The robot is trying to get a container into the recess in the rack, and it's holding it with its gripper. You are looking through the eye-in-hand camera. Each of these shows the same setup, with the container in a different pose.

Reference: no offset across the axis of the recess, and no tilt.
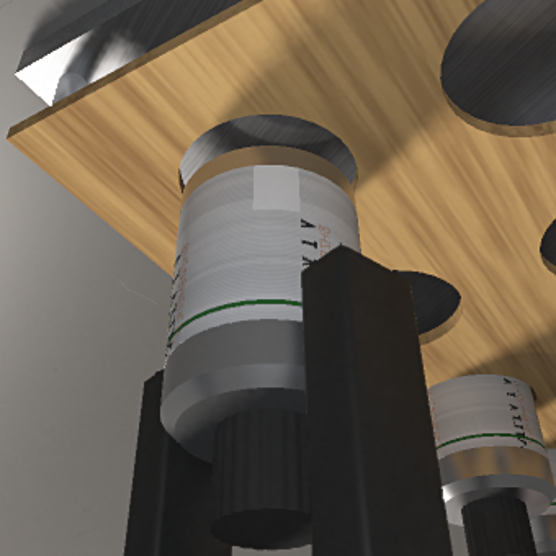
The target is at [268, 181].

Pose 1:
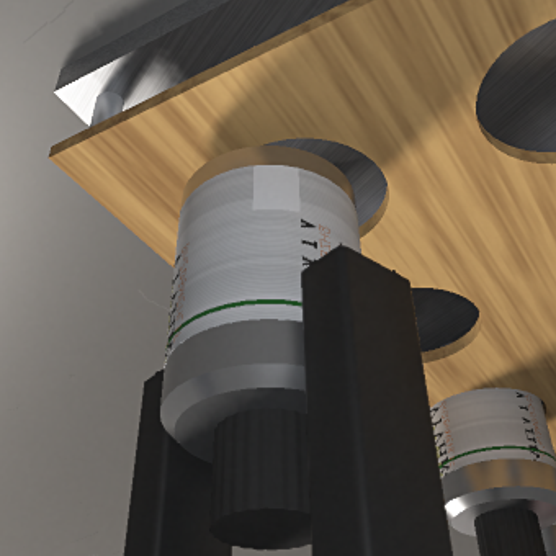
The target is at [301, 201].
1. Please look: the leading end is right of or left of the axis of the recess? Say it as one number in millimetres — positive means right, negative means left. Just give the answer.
-5.6
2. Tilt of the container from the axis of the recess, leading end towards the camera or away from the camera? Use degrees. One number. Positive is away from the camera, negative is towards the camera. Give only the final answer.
0
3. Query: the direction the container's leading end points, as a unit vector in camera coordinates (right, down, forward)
[0.00, -0.73, 0.68]

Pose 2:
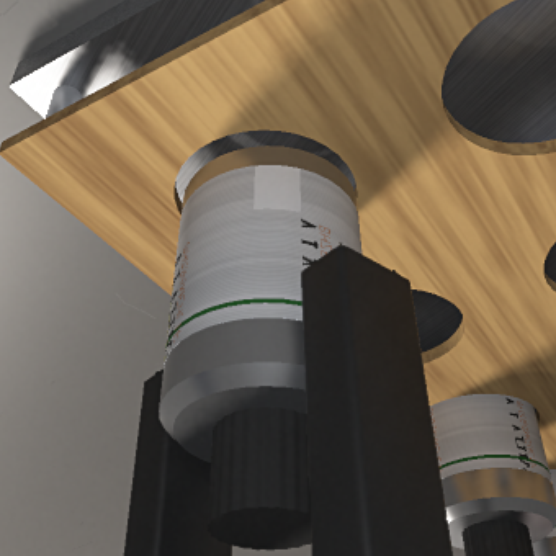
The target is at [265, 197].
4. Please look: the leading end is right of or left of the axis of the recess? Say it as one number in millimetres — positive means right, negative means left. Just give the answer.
+0.7
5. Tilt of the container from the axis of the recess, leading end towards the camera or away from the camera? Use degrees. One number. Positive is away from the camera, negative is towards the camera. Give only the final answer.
0
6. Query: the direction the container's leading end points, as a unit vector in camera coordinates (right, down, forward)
[0.01, -0.73, 0.69]

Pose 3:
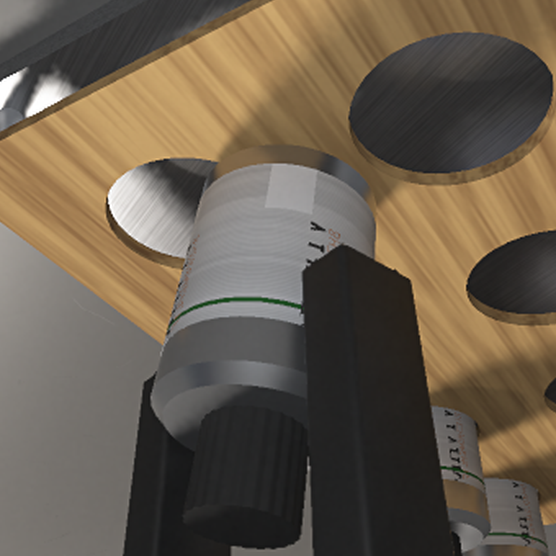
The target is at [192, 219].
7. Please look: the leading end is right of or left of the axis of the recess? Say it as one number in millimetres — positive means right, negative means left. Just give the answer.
+16.0
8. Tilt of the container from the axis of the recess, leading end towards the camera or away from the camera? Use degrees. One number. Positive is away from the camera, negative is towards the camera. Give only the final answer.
-1
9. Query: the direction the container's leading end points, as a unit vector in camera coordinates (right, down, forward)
[0.13, -0.73, 0.67]

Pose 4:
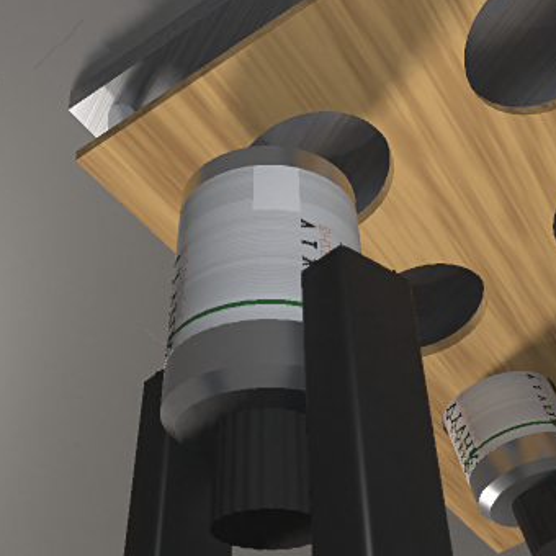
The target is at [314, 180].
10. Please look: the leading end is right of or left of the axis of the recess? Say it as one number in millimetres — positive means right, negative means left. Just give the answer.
-8.6
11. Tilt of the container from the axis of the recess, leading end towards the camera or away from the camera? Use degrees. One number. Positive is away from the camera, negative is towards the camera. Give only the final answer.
-7
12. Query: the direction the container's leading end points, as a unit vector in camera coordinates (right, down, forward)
[0.00, -0.73, 0.68]

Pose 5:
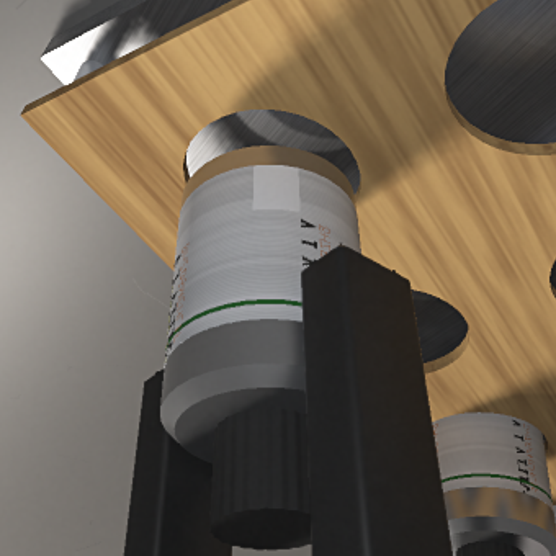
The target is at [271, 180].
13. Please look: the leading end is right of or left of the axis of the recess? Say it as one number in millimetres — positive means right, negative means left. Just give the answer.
+0.1
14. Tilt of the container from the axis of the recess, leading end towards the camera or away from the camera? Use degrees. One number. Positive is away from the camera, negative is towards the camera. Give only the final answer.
-3
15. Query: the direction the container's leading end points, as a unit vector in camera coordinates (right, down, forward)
[0.00, -0.73, 0.68]

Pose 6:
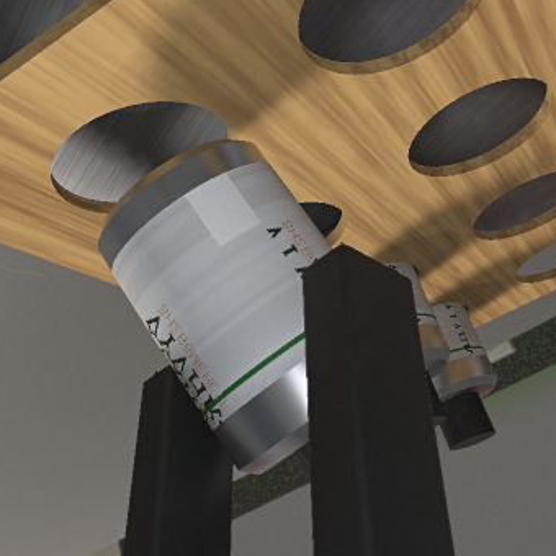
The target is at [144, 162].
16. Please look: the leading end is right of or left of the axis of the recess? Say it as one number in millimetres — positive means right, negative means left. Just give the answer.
+3.2
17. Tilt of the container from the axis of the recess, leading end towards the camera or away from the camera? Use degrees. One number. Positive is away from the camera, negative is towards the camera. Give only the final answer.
-13
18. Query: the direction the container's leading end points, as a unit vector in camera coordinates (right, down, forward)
[-0.57, -0.78, 0.26]

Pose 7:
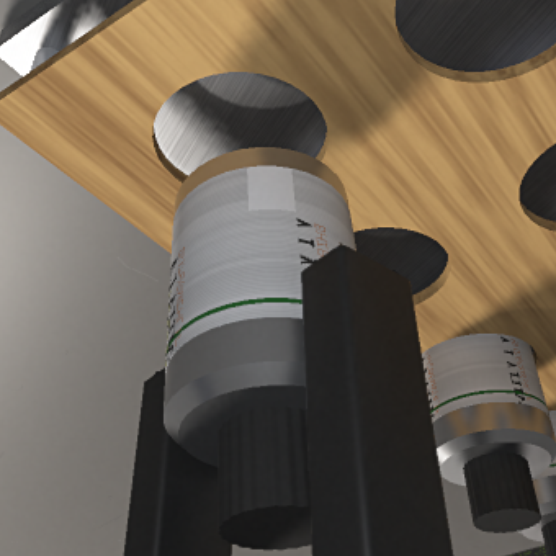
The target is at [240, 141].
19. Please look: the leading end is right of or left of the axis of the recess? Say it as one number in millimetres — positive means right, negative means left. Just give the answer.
+3.5
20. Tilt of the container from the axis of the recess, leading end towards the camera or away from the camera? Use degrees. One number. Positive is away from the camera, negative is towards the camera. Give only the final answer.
+1
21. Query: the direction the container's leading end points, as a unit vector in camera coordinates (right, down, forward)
[-0.04, -0.72, 0.69]
